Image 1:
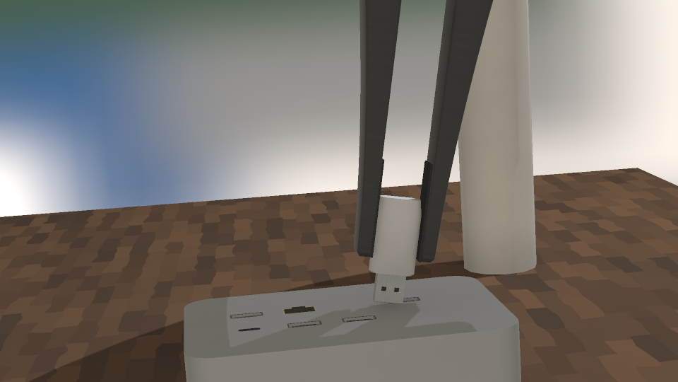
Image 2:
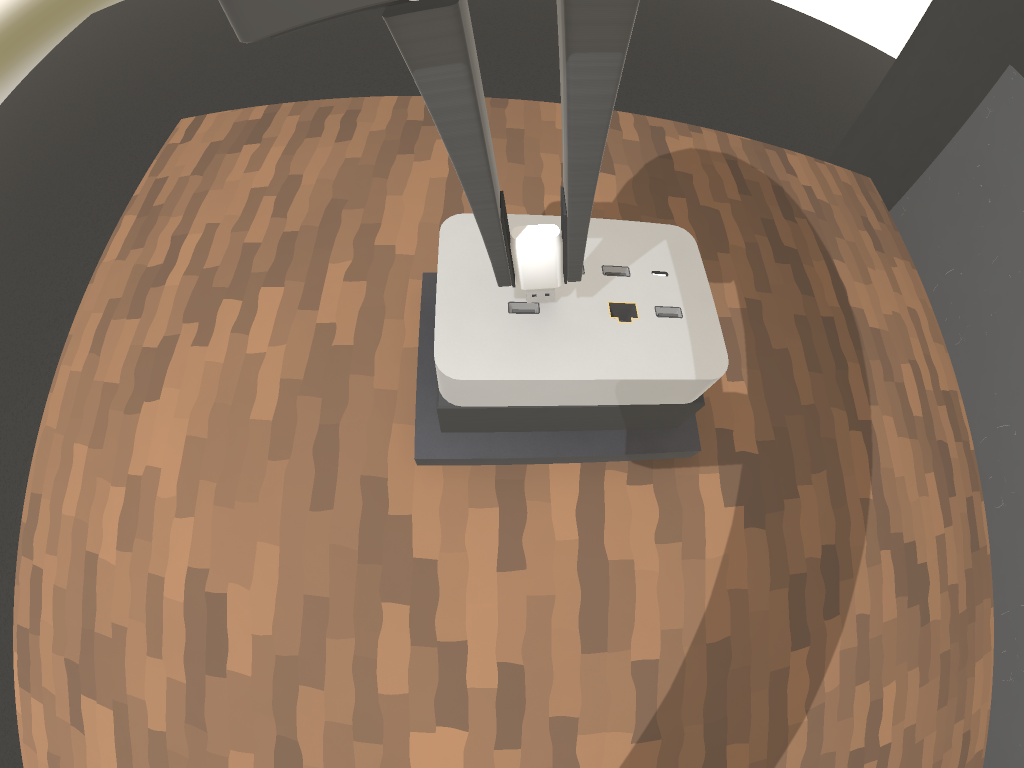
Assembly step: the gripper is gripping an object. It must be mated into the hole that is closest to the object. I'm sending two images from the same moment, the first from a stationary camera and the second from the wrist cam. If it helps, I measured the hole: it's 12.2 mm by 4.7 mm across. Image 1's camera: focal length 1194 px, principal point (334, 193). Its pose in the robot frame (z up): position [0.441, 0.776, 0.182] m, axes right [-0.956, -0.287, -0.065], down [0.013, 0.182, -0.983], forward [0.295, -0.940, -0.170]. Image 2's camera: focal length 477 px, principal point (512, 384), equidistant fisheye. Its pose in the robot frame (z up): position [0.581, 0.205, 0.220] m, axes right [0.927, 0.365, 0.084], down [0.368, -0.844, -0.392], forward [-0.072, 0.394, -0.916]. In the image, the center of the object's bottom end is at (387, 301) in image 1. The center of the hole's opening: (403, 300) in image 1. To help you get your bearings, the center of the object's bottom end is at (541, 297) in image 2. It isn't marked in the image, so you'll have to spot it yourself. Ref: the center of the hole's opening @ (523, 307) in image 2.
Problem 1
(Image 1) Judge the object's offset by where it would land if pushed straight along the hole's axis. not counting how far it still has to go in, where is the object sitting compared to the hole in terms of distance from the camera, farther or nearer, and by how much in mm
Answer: nearer, 5 mm
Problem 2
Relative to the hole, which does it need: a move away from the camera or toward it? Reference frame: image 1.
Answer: away
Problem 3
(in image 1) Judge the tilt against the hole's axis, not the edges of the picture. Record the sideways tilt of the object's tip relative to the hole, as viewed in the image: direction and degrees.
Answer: Left, 10.1°
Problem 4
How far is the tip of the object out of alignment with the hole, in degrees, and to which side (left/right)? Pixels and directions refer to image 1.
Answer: 10.1 degrees, left
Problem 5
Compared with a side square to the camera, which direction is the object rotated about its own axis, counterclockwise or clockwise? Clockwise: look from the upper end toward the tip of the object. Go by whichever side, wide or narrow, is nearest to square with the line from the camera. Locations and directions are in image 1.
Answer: Counterclockwise
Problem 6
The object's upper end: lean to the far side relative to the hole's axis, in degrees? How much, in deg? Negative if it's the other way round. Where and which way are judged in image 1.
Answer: 2.4
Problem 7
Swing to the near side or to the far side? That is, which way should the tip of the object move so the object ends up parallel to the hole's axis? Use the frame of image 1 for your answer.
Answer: Far side
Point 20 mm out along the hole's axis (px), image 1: (401, 253)
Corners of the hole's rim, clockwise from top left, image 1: (388, 300), (417, 297), (419, 300), (390, 303)
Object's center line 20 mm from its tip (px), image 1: (393, 253)
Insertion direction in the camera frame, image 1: [0.07, 0.98, 0.17]
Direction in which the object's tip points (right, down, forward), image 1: [-0.11, 0.98, 0.13]
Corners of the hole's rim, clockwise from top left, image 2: (509, 302), (538, 303), (538, 312), (509, 312)
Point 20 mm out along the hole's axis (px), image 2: (529, 280)
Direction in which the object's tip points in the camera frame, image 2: [0.10, 0.37, 0.92]
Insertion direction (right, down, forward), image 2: [-0.08, 0.39, 0.92]
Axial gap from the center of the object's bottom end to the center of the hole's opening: 1 mm
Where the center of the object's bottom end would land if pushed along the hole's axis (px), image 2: (540, 299)
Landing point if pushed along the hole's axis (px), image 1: (387, 304)
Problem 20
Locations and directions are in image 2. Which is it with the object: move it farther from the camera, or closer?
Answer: Move it closer to the camera, 6 mm.
